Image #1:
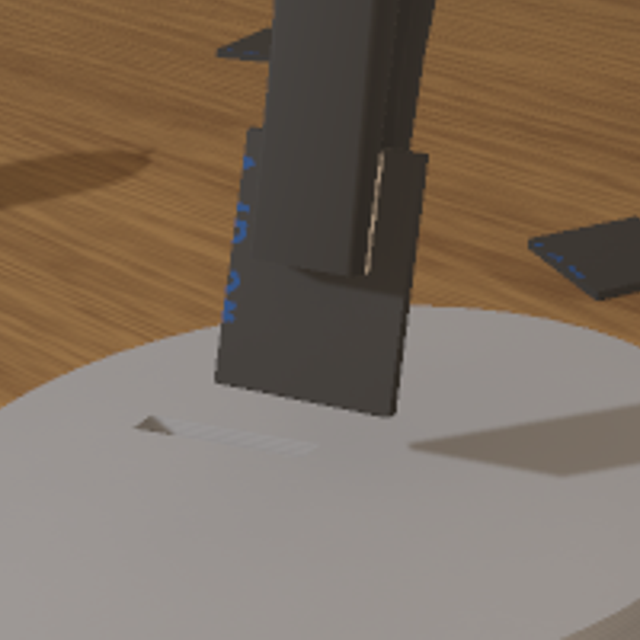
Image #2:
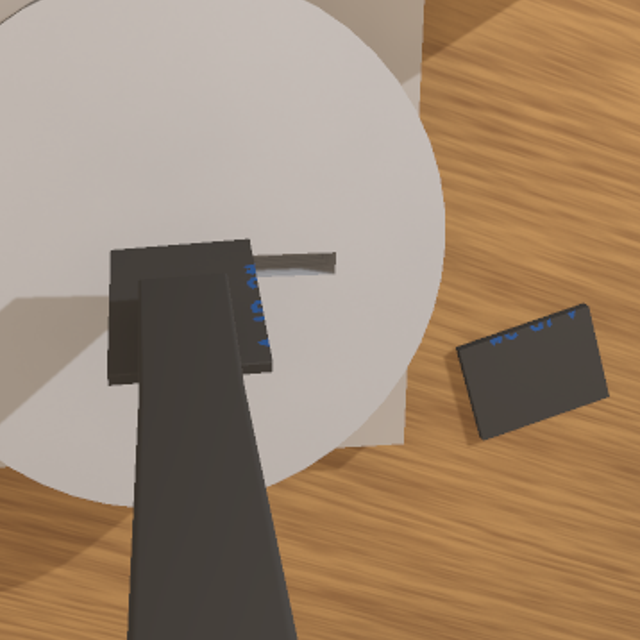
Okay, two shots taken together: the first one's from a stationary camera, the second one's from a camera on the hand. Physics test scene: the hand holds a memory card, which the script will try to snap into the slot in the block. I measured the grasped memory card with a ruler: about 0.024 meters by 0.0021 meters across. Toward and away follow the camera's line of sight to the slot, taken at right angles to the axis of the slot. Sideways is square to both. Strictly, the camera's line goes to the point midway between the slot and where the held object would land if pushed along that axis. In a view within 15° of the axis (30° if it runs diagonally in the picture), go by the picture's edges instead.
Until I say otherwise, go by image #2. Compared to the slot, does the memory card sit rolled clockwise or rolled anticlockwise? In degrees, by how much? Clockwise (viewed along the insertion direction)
4.8° anticlockwise
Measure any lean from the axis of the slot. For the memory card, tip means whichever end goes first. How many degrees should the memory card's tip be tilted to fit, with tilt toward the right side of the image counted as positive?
-10.1°
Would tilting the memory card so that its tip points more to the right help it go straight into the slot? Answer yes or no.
no
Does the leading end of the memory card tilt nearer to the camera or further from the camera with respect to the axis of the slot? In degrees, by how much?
15.0° nearer
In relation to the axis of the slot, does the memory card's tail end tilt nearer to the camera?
no
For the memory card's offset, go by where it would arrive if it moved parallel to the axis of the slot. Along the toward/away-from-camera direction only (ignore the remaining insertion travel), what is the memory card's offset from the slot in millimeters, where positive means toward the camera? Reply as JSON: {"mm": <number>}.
{"mm": 13.8}
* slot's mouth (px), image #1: x=225, y=436
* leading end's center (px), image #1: x=303, y=399
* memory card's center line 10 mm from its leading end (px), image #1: x=314, y=318
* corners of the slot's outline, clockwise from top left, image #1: x=132, y=428, x=151, y=414, x=319, y=444, x=302, y=458
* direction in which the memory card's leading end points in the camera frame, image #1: [-0.13, 0.99, -0.06]
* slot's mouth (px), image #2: x=267, y=265
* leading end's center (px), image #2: x=180, y=248
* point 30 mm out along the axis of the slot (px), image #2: x=302, y=324
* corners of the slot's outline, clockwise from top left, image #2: x=197, y=257, x=336, y=252, x=335, y=274, x=197, y=279
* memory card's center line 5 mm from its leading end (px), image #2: x=181, y=265
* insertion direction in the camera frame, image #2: [-0.11, -0.21, 0.97]
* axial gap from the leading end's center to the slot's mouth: 10.8 mm
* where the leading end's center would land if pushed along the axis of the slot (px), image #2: x=174, y=231
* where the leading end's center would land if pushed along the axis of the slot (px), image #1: x=309, y=481
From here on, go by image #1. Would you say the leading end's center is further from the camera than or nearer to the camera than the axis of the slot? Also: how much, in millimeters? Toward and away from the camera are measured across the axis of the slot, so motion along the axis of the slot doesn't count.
15.7 mm nearer
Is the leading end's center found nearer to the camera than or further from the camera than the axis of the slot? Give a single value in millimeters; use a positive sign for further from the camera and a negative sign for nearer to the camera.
-15.7
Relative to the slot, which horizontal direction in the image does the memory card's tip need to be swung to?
Right
